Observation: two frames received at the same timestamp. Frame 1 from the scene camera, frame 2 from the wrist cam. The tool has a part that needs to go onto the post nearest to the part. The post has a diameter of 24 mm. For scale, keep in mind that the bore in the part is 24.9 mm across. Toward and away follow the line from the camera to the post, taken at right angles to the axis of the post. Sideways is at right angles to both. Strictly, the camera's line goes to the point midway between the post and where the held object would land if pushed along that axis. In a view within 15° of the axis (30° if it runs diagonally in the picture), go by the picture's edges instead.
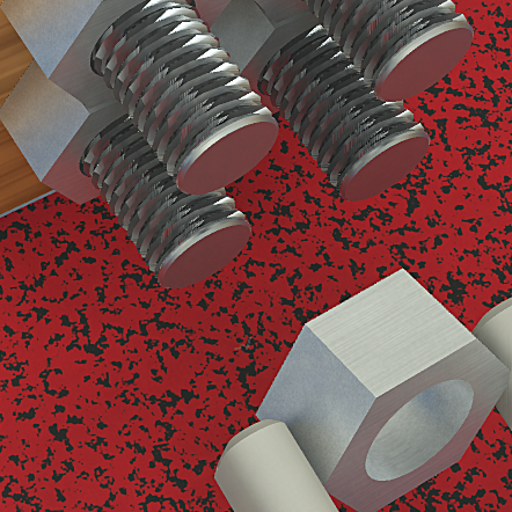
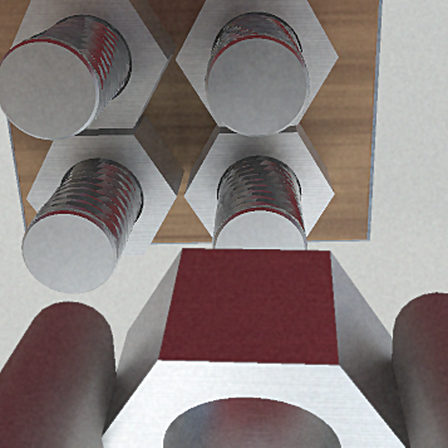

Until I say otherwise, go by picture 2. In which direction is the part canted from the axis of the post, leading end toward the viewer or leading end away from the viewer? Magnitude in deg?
toward, 13.8 degrees
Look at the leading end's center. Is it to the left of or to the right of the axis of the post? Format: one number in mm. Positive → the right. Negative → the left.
-0.5
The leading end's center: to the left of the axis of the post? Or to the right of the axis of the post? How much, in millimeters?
left, 0.5 mm
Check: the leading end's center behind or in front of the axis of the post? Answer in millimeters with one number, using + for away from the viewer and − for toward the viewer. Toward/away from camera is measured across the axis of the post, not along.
-9.4
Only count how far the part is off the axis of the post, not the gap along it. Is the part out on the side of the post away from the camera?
No
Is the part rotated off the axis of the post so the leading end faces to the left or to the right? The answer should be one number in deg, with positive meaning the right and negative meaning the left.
3.0
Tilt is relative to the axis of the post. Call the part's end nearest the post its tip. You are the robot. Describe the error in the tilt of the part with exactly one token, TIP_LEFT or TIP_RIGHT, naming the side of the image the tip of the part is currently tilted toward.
TIP_RIGHT
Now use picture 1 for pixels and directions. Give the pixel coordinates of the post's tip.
(230, 158)
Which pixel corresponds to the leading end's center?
(349, 358)
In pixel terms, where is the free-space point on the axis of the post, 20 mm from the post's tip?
(286, 237)
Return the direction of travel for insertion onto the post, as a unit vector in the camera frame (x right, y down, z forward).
[-0.47, -0.77, 0.43]
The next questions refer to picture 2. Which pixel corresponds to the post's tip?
(259, 251)
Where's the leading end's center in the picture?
(258, 333)
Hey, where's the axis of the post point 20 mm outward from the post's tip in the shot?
(260, 298)
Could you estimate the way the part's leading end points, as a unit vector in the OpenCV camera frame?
[0.05, -0.55, 0.84]
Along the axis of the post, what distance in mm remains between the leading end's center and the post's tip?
44.1 mm
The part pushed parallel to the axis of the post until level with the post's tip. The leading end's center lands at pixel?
(257, 216)
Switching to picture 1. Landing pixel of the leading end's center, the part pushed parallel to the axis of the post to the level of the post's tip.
(226, 182)
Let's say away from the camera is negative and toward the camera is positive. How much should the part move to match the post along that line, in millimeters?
+8.8 mm
